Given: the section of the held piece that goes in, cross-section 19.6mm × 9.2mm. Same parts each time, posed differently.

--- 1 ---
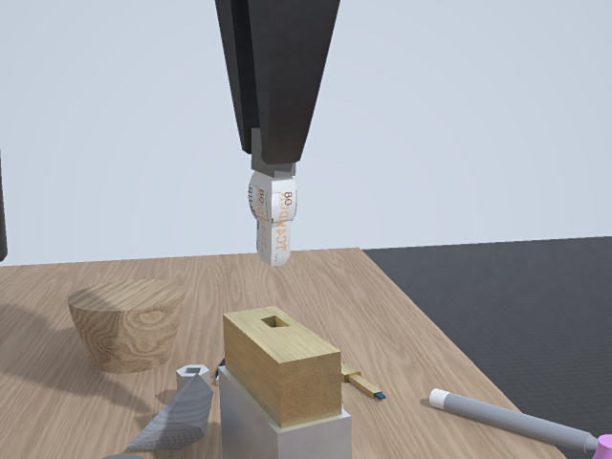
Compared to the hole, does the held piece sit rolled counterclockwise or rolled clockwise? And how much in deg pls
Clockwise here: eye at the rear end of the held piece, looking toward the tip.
9° counterclockwise
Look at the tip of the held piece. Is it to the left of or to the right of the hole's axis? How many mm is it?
0.3 mm left
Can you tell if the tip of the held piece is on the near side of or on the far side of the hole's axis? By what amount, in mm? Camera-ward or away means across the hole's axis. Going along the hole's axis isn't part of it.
1.9 mm to the far side
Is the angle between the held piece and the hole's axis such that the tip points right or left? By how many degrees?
3° left
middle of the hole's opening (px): [274, 322]
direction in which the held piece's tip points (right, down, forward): [-0.03, 0.96, 0.29]

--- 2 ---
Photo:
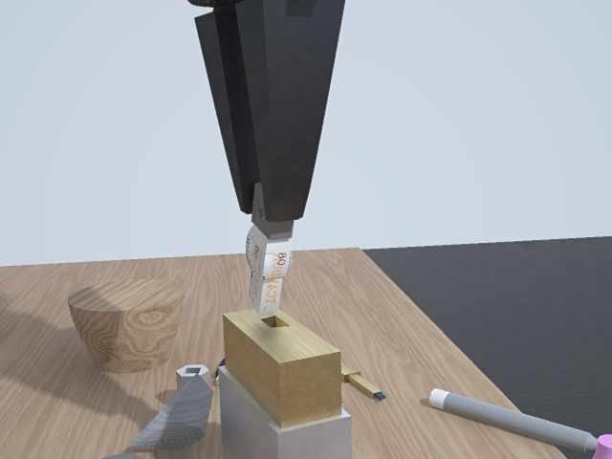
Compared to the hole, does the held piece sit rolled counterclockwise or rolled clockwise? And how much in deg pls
3° counterclockwise
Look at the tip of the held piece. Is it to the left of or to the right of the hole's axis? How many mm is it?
6.5 mm left
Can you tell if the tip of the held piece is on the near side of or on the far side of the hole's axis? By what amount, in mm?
5.7 mm to the far side
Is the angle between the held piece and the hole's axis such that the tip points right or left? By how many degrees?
8° left
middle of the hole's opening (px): [274, 322]
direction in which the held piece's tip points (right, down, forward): [-0.13, 0.90, 0.41]

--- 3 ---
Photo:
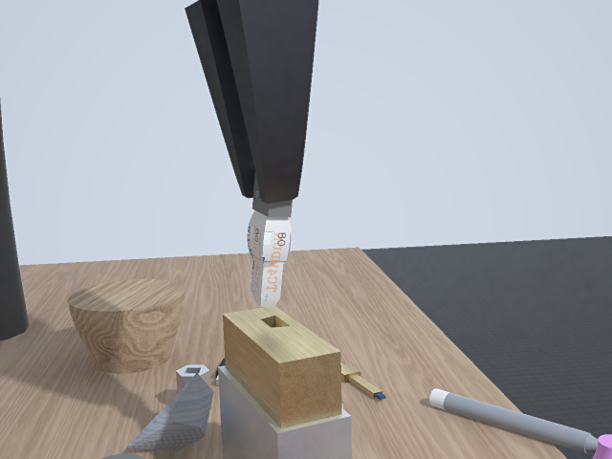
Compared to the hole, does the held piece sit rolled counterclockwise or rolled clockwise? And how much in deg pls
0°
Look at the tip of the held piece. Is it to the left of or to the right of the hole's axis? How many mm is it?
5.1 mm left
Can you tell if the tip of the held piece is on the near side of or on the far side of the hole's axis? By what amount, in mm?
2.3 mm to the near side
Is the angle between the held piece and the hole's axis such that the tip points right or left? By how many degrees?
7° left
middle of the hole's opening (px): [274, 322]
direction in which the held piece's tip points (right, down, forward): [-0.09, 0.98, 0.17]

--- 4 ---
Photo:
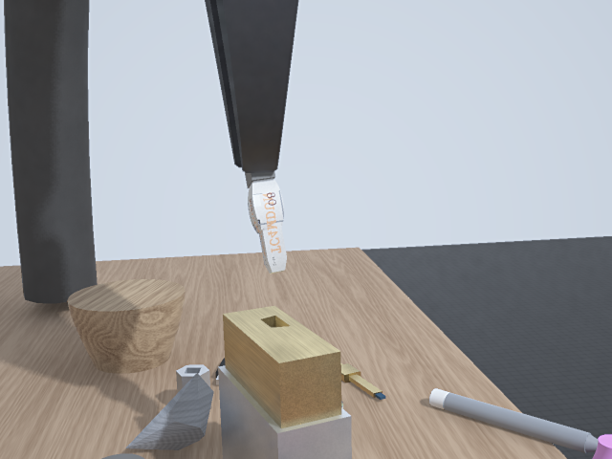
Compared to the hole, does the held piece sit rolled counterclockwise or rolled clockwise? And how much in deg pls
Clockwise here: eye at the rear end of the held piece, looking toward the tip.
12° clockwise
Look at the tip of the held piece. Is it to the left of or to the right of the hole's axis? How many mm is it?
2.2 mm right
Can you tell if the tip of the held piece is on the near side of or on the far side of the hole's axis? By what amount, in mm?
0.7 mm to the far side
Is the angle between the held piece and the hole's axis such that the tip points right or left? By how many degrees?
8° right
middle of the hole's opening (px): [274, 322]
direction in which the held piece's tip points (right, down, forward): [0.18, 0.98, -0.10]

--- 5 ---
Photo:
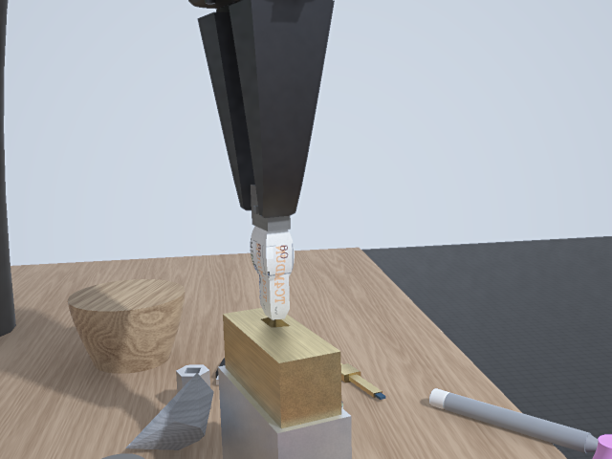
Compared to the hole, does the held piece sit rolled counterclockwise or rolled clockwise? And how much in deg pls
0°
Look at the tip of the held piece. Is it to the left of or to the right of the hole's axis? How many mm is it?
0.0 mm
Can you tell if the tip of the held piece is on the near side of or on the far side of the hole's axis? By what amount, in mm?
0.0 mm
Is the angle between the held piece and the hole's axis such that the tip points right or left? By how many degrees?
0°
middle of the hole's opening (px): [274, 322]
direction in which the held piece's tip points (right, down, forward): [0.02, 0.98, 0.19]

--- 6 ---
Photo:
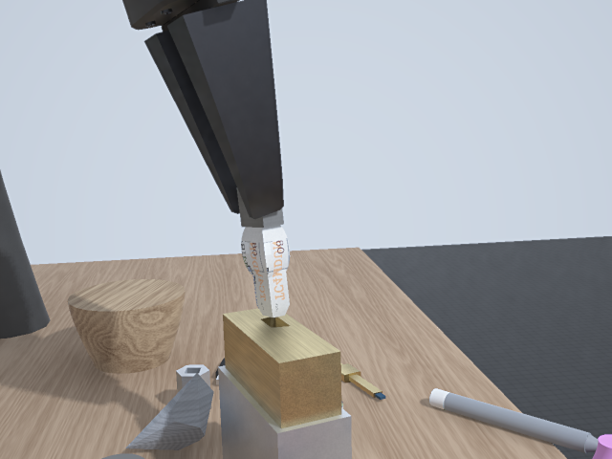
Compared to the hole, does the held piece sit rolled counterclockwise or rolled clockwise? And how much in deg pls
11° counterclockwise
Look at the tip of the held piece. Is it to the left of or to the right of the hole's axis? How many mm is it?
0.6 mm left
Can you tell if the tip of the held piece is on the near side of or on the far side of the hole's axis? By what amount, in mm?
2.0 mm to the far side
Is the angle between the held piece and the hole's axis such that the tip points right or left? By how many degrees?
5° right
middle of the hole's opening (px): [274, 322]
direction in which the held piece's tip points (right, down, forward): [0.11, 0.99, 0.10]

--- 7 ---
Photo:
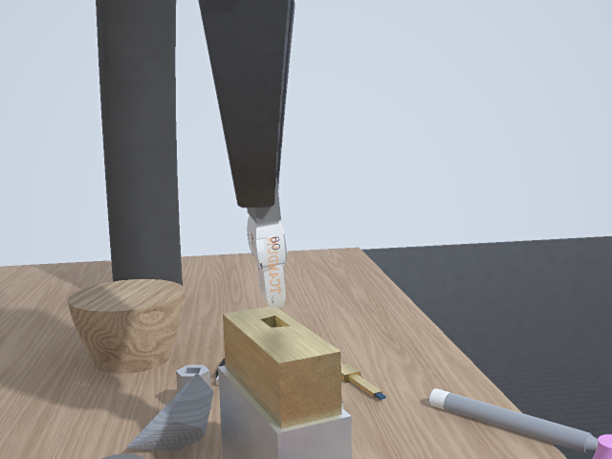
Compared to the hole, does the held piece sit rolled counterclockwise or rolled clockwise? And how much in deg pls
9° clockwise
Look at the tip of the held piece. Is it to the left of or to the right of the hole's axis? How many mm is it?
0.0 mm
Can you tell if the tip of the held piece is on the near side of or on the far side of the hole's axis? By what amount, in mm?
0.0 mm
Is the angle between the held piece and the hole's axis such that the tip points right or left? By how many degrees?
4° right
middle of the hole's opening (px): [274, 322]
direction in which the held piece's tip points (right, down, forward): [0.09, 0.95, 0.31]

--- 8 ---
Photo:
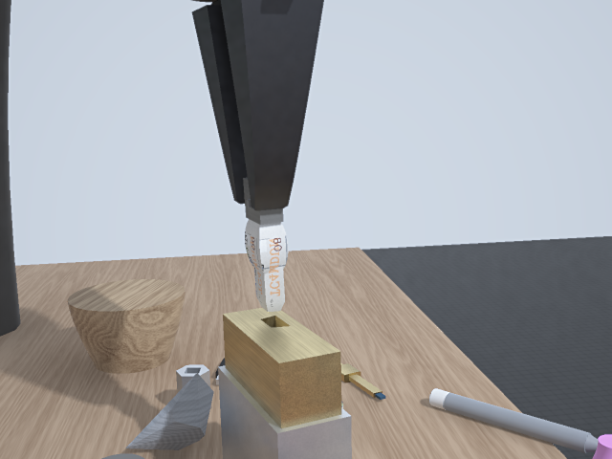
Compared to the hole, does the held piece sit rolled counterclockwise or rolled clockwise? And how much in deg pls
1° clockwise
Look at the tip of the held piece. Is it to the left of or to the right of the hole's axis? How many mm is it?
1.8 mm left
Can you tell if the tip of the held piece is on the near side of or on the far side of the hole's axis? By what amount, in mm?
2.3 mm to the far side
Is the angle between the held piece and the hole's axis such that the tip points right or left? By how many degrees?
2° right
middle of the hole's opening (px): [274, 322]
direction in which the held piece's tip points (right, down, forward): [0.05, 0.98, 0.21]
